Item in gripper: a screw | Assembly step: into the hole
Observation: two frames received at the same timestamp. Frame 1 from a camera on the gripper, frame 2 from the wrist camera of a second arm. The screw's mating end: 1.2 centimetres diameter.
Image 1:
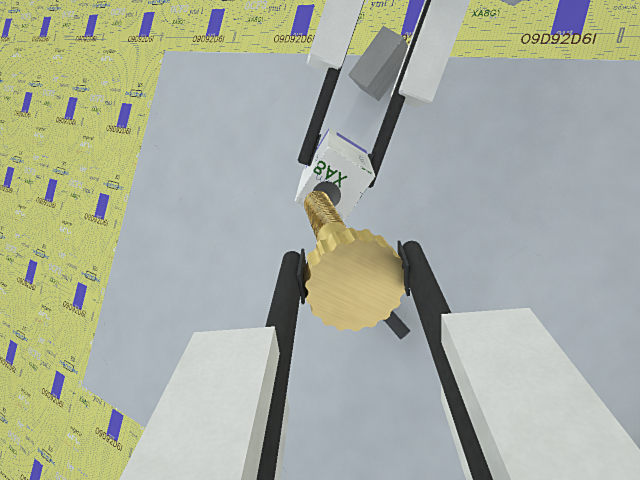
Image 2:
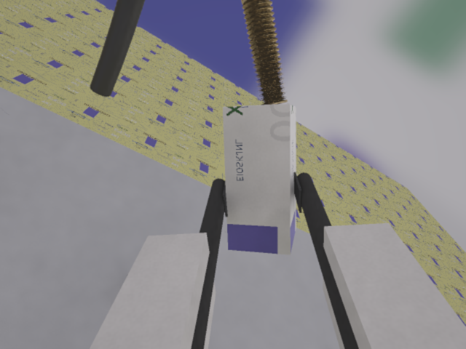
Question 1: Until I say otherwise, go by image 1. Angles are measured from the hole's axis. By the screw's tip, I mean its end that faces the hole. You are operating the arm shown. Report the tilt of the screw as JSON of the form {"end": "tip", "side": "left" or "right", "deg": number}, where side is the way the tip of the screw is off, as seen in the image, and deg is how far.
{"end": "tip", "side": "left", "deg": 10.3}
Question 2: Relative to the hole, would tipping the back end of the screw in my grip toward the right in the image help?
No
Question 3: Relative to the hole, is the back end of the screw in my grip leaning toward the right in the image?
Yes
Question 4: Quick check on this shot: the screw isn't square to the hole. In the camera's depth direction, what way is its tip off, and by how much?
Away from the camera, 1.6°
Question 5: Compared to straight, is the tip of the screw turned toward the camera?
No
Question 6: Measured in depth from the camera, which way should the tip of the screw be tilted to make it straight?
Toward the camera
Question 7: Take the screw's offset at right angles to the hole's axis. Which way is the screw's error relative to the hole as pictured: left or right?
Left
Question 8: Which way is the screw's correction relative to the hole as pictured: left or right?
Right
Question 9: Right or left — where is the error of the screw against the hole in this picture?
Left
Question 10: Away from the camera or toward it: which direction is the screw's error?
Away from the camera.
